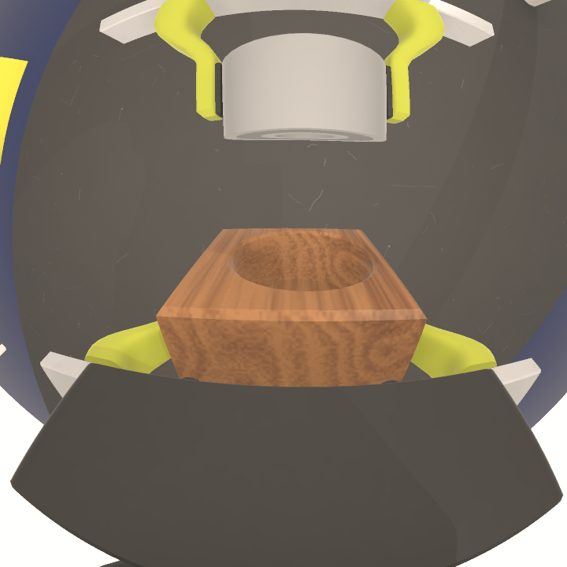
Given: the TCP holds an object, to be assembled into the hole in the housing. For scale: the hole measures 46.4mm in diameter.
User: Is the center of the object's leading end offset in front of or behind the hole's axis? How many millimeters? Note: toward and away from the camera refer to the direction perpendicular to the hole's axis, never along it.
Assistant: 0 mm
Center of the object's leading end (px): (304, 135)
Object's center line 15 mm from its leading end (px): (304, 87)
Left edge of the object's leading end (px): (227, 139)
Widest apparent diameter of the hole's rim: 144 px
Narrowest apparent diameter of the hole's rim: 57 px
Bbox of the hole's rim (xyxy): [231, 231, 374, 288]
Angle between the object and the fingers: 2 deg
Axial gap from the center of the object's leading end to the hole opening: 36 mm
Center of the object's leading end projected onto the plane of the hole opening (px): (303, 252)
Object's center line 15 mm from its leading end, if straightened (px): (304, 87)
